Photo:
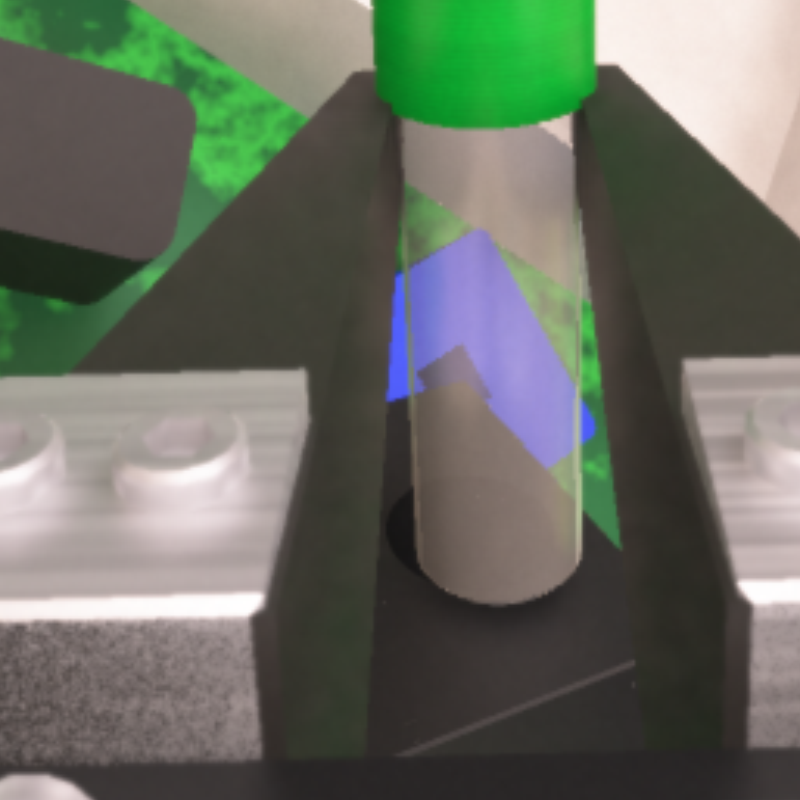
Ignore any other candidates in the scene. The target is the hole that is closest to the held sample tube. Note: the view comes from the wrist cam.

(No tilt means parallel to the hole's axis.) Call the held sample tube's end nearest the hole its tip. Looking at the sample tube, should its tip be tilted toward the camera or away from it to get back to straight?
away
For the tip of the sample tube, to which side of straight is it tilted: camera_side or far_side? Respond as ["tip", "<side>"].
["tip", "camera_side"]
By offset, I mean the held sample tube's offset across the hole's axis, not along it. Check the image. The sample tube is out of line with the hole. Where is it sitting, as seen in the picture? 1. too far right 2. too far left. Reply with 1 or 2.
1
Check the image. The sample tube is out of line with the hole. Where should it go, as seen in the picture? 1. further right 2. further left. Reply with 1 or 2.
2
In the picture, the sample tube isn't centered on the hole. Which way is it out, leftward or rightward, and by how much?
Rightward, 3.2 mm
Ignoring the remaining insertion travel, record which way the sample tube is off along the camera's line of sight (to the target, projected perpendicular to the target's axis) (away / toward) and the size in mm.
Toward, 4.5 mm
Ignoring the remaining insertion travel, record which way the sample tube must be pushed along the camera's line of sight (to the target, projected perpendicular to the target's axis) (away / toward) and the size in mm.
Away, 4.5 mm
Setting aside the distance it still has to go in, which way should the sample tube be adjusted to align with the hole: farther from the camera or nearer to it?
Farther
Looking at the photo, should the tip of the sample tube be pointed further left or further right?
It should be pointed further left.
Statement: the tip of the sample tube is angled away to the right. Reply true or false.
true
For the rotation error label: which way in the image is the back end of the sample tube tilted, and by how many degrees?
Left, 5°
